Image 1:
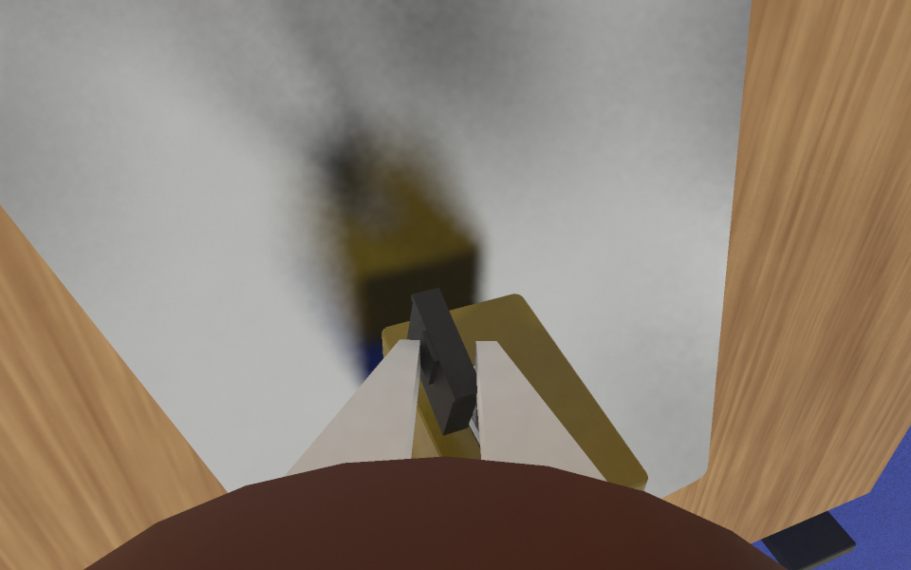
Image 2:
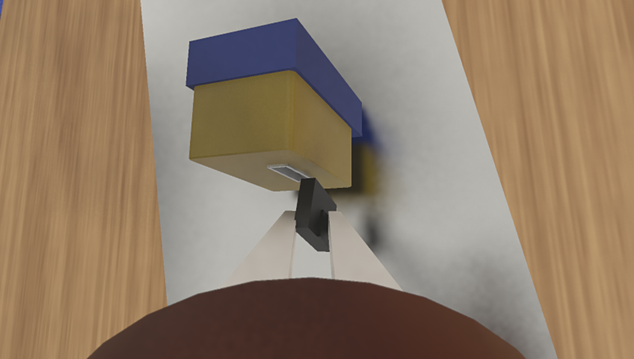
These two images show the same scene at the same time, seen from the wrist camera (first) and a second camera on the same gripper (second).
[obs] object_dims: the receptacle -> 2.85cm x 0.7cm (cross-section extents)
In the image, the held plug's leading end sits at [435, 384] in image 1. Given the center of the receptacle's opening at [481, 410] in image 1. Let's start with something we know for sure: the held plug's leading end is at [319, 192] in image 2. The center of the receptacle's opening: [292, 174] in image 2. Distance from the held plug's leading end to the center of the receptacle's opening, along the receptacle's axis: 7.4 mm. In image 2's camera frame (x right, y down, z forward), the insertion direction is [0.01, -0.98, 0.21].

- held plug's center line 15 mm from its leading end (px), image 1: [442, 356]
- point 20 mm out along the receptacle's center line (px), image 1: [484, 358]
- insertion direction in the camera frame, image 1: [-0.02, 0.76, 0.65]
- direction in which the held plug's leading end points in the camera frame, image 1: [-0.14, 0.56, 0.82]
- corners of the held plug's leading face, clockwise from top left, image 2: [301, 178], [315, 177], [336, 204], [323, 205]
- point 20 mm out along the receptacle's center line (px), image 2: [291, 219]
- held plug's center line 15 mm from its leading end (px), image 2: [315, 223]
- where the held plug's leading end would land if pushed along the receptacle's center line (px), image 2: [320, 176]
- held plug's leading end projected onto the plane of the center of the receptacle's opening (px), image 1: [435, 403]

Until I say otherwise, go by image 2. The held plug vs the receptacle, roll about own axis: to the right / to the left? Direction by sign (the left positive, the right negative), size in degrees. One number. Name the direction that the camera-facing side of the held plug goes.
0

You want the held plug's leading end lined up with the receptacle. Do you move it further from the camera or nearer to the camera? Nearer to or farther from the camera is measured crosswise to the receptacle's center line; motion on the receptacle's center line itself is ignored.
nearer

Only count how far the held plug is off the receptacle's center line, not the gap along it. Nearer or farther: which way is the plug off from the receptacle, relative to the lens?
Farther

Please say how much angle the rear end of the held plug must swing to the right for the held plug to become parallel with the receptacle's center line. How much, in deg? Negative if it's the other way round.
7

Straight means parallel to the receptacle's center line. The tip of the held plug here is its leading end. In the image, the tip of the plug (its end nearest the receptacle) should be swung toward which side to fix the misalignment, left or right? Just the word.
left

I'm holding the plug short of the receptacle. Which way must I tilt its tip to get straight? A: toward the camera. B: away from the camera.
A

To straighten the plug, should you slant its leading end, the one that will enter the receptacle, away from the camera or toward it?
toward

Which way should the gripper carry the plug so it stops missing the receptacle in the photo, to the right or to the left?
It should carry it to the left.

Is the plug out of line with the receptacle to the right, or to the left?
right

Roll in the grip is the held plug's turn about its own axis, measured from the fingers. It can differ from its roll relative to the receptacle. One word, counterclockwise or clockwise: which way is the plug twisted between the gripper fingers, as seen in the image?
counterclockwise

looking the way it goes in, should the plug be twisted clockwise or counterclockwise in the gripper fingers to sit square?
clockwise
